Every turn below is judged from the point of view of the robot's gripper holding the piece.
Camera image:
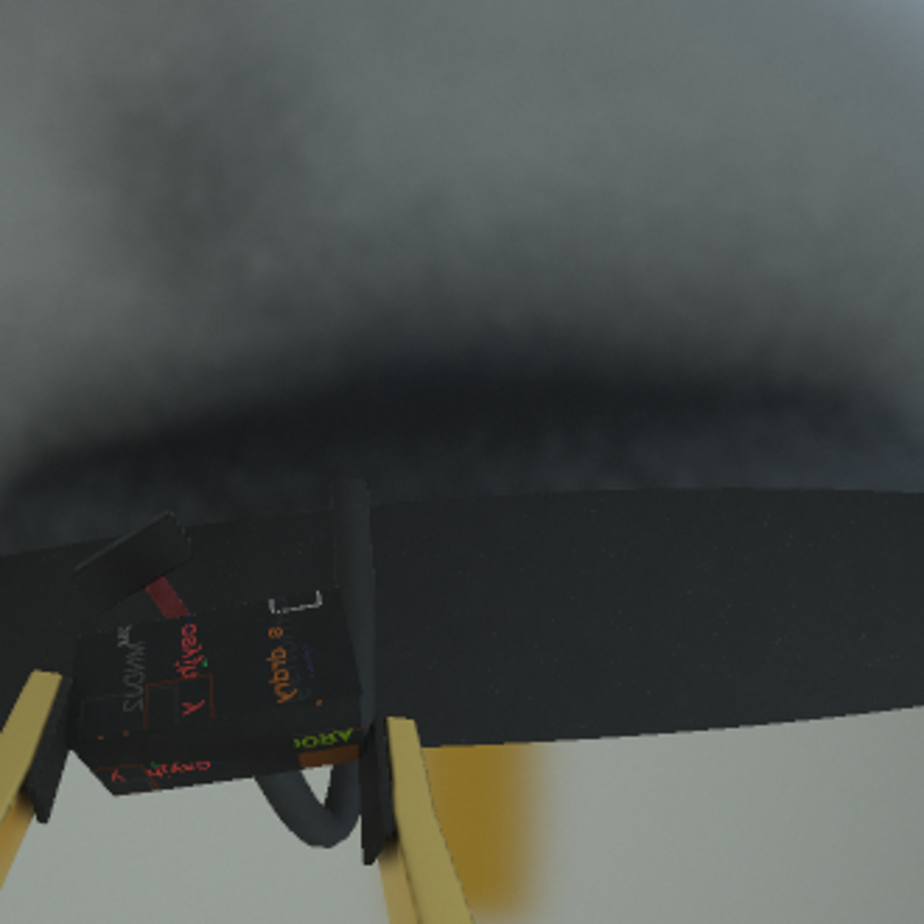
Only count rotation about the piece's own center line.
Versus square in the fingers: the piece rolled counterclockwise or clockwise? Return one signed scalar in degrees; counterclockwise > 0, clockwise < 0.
17.4
